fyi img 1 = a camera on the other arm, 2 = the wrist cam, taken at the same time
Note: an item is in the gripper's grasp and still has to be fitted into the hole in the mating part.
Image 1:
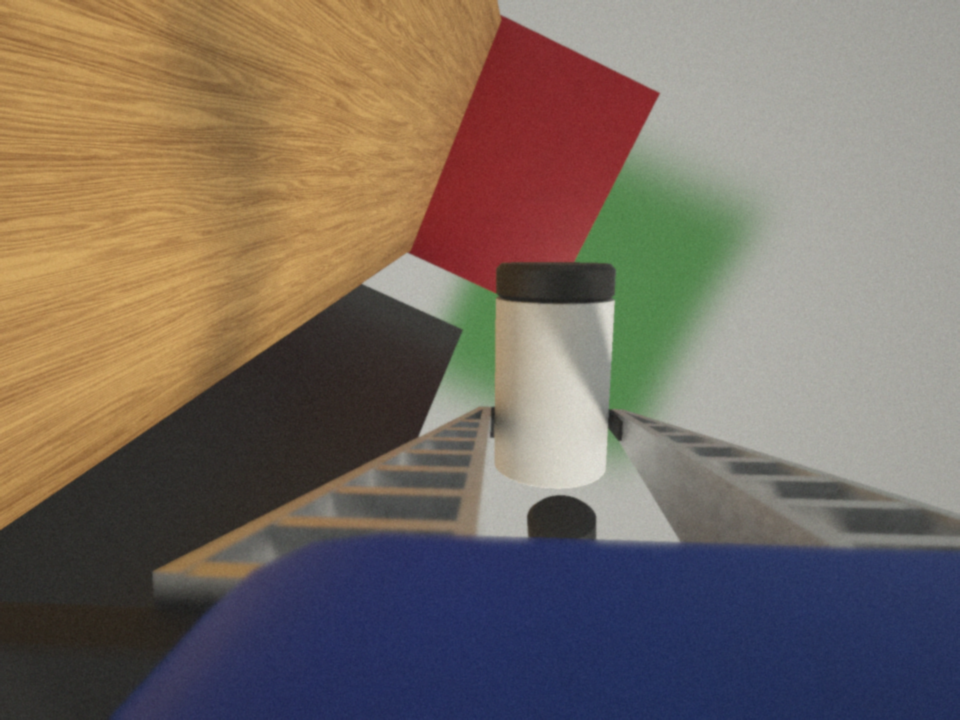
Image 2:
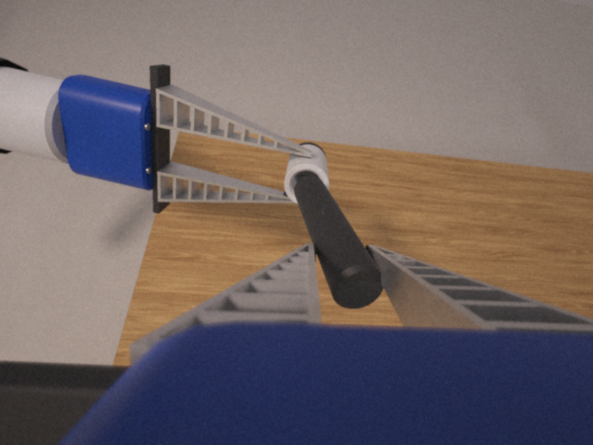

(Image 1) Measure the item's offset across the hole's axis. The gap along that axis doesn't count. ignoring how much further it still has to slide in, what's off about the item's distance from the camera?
it's too far

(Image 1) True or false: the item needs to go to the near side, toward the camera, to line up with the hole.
True

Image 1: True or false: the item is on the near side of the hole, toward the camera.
False

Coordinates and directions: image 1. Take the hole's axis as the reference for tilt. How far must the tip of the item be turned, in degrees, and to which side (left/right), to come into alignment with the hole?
3 degrees, right

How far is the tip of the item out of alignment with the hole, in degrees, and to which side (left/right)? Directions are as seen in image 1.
3 degrees, left

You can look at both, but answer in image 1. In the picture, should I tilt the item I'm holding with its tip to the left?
No

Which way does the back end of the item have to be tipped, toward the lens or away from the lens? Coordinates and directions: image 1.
Toward the lens

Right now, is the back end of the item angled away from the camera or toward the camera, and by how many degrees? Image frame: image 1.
Away from the camera, 10 degrees

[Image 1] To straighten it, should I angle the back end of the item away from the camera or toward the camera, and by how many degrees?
Toward the camera, 10 degrees

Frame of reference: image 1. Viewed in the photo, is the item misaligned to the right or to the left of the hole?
Right
